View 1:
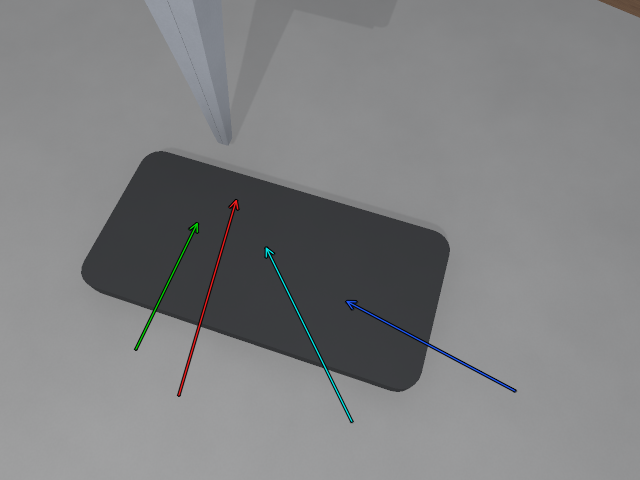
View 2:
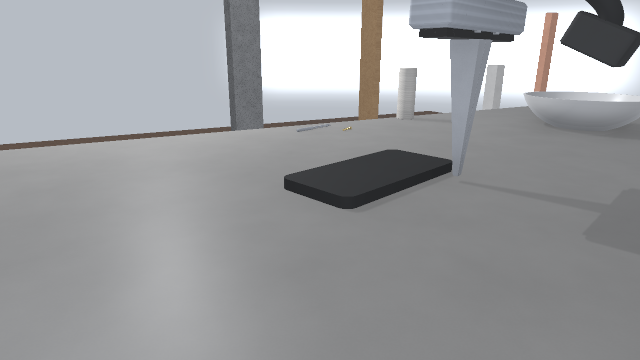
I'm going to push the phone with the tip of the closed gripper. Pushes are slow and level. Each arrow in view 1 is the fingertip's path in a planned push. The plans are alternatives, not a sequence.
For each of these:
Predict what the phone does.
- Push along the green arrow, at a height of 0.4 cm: It slides, and turns clockwise by about 25° (seen from above).
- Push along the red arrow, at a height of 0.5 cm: It slides, and turns clockwise by about 35° (seen from above).
